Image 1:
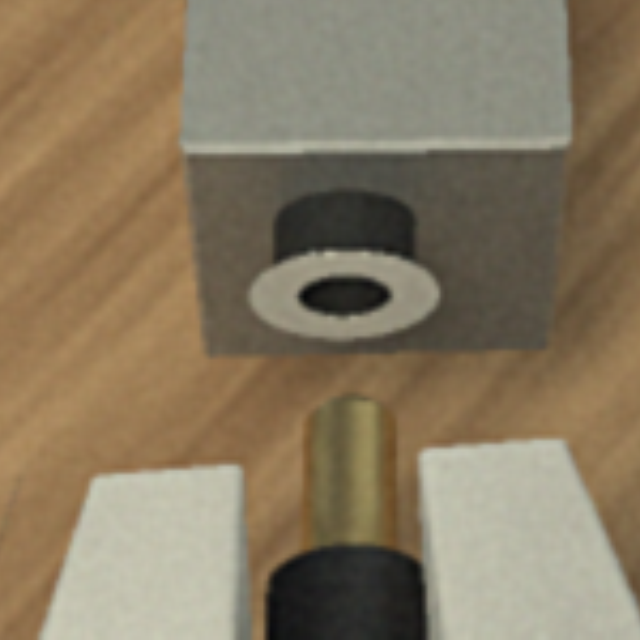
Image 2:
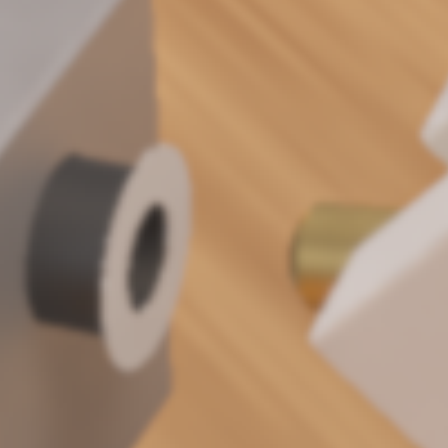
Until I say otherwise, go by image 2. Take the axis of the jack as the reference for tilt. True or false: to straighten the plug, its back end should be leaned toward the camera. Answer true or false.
false

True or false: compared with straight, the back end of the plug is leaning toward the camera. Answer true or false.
true

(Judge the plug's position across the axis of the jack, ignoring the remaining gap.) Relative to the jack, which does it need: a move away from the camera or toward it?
away

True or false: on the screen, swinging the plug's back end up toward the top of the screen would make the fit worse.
True

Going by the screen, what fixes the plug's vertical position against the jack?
Bring it lower

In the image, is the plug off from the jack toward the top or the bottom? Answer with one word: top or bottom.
top
